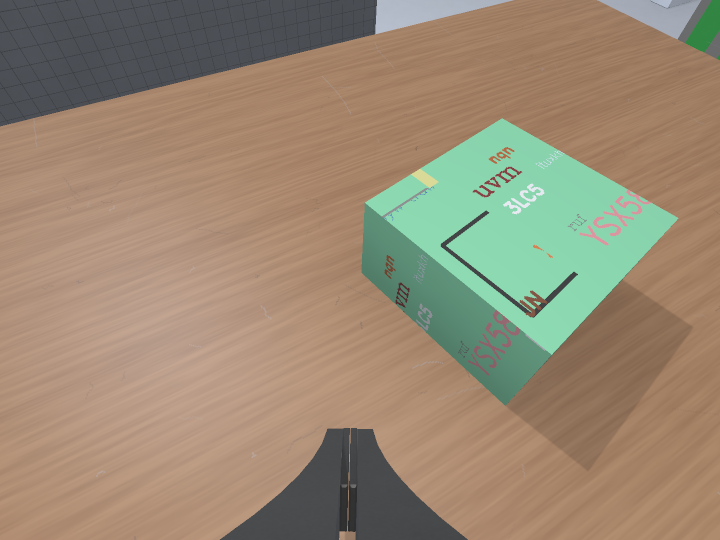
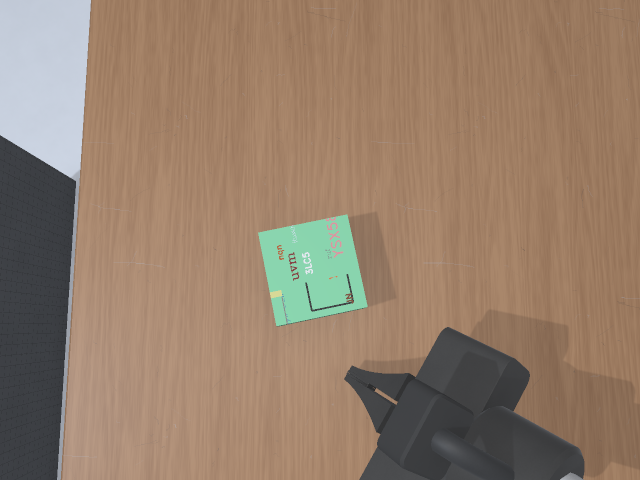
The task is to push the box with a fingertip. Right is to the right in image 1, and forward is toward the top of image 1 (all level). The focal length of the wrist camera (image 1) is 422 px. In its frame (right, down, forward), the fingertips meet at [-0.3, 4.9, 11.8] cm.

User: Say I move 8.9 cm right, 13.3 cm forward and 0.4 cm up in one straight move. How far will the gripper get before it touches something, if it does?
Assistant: About 4.3 cm

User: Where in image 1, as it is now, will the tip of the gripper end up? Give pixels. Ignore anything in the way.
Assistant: [547, 143]

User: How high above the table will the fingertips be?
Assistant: 1.6 cm
